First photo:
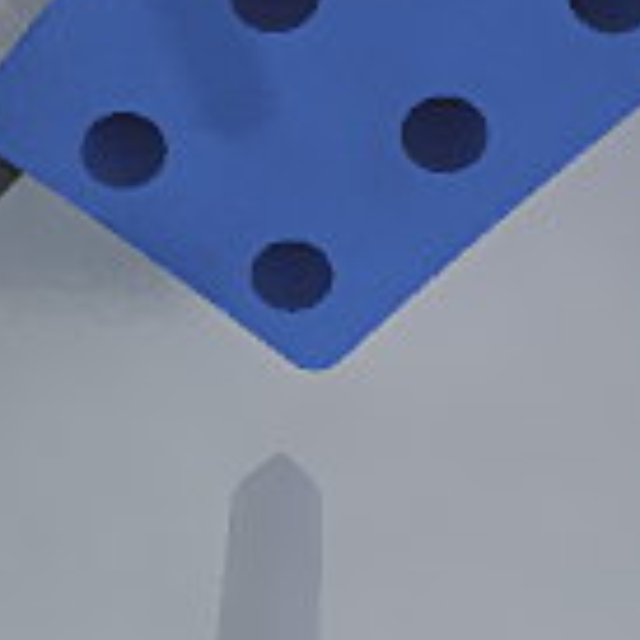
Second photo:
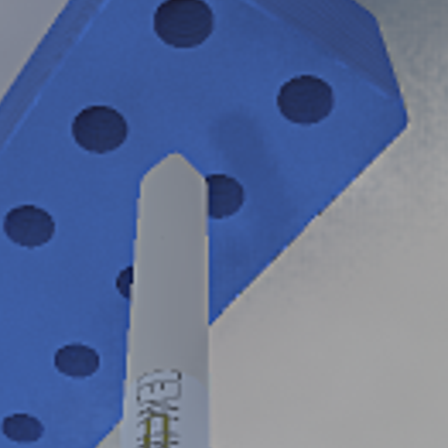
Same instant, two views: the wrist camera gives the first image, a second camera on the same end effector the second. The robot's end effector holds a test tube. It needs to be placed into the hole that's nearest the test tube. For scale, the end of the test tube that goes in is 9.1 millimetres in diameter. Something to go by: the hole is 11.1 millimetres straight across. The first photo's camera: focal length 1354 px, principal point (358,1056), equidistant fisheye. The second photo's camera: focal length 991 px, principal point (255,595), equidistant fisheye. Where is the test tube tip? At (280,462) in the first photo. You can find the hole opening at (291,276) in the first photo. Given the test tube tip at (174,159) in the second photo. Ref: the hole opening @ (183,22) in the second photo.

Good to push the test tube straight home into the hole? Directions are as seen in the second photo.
Yes. It's lined up and straight, so guide it straight in.
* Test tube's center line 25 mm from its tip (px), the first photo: (270,603)
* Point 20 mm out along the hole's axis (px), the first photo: (287,338)
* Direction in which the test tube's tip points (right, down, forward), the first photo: [-0.01, -0.83, 0.55]
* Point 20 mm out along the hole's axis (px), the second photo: (180,67)
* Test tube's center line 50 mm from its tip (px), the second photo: (167,405)
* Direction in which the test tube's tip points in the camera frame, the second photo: [-0.04, -0.83, 0.55]
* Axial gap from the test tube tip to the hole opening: 50 mm
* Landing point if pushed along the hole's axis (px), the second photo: (183,22)
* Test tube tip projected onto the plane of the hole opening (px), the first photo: (291,275)
